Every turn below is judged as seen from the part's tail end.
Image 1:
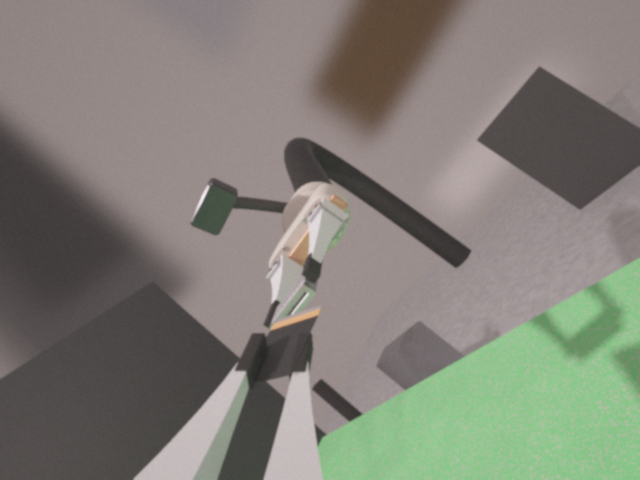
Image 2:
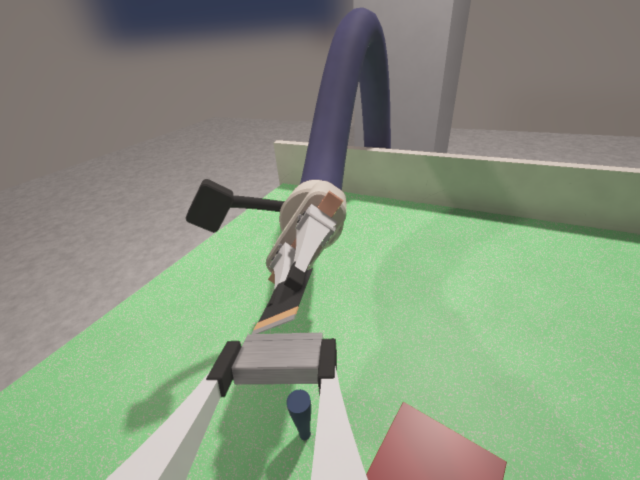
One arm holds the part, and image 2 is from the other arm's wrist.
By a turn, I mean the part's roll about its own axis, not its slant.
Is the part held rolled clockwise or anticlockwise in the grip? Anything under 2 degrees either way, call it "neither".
Anticlockwise

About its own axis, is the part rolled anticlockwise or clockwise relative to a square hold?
Anticlockwise
